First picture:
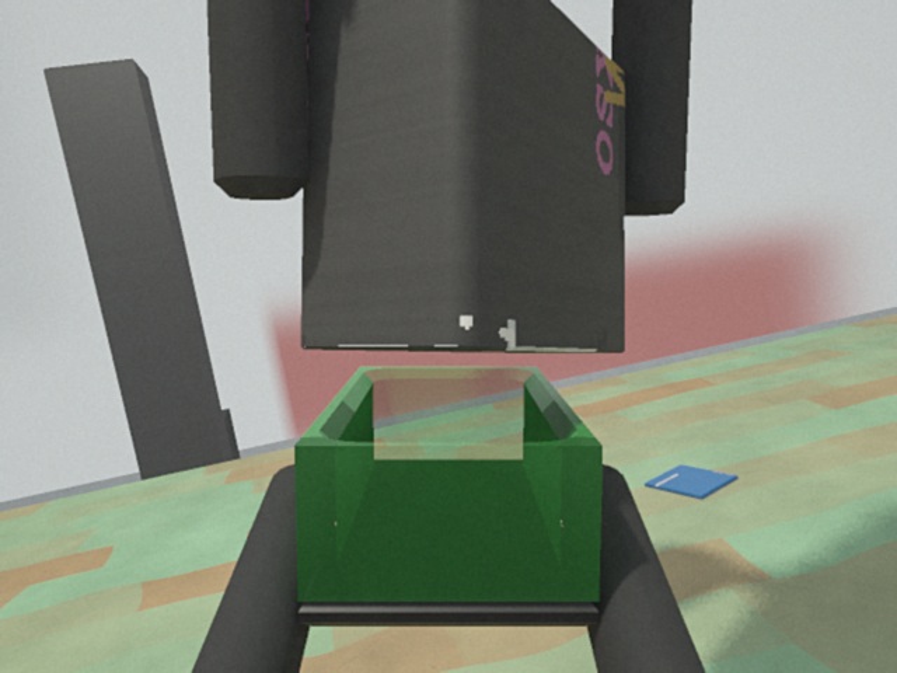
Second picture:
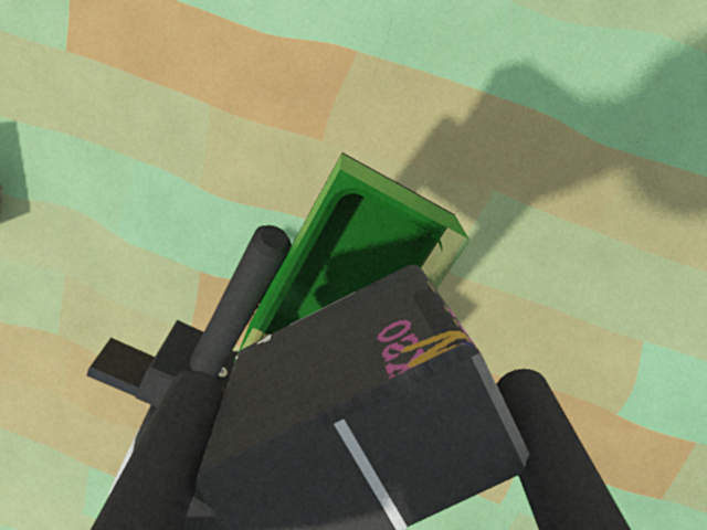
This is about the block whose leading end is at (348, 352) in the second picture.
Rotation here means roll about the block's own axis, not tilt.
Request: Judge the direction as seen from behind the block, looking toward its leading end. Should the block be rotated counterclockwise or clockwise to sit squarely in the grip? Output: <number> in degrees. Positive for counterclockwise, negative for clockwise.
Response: -26

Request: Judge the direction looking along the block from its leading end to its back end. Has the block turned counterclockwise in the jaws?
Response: no

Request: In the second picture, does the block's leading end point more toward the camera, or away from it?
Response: away
